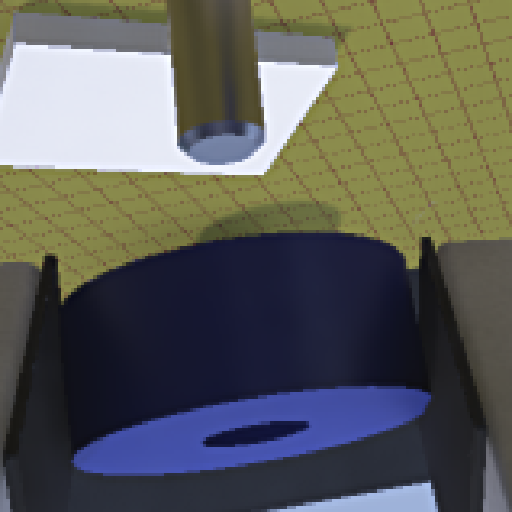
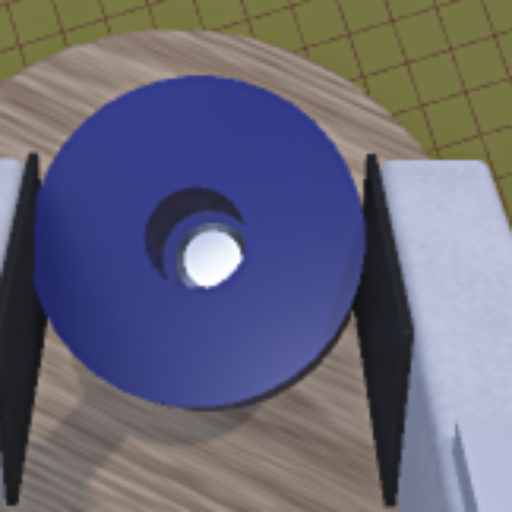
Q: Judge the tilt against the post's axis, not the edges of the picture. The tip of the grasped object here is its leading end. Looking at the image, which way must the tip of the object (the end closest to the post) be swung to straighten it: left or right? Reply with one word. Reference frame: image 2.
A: left
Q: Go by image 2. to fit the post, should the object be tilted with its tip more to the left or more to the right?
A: left
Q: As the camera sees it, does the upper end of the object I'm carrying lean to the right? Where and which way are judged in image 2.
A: No
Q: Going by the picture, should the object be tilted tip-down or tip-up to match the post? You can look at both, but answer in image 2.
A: tip-up
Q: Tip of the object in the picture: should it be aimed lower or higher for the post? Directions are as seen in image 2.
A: higher
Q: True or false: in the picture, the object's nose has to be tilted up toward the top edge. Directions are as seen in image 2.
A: True
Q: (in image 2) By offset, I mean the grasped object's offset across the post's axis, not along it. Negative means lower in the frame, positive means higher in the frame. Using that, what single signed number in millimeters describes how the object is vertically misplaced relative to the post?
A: -0.9 mm
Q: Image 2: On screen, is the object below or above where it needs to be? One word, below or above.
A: below
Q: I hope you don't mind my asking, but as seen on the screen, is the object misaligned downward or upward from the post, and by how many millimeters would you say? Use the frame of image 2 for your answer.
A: Downward, 0.9 mm
